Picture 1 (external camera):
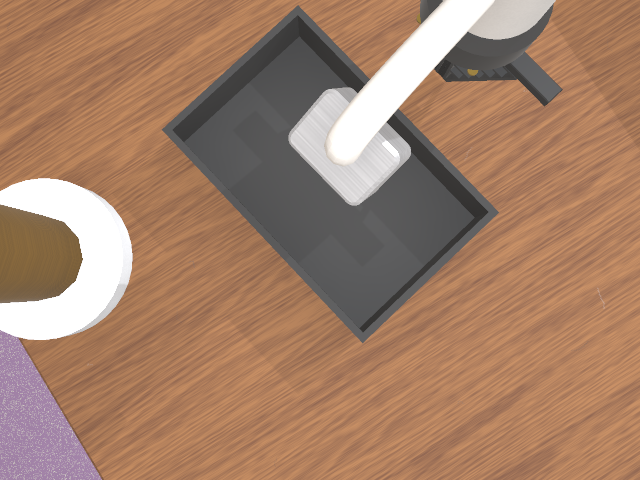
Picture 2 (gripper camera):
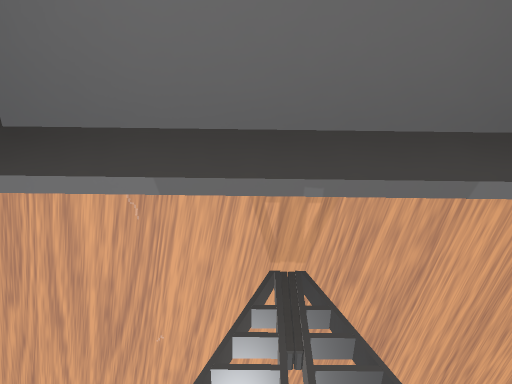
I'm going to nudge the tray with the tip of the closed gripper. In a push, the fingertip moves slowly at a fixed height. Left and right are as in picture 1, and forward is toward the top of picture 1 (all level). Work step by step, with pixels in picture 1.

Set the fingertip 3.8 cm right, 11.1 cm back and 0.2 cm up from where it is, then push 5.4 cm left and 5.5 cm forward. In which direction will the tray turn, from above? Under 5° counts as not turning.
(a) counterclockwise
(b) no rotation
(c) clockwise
Center of mass: (329, 177)
Path: (512, 259) to (418, 164)
Looking along the push, its line passes 4.3 cm right of the center of mass.
Pushing on the right turns it counterclockwise.
Answer: a
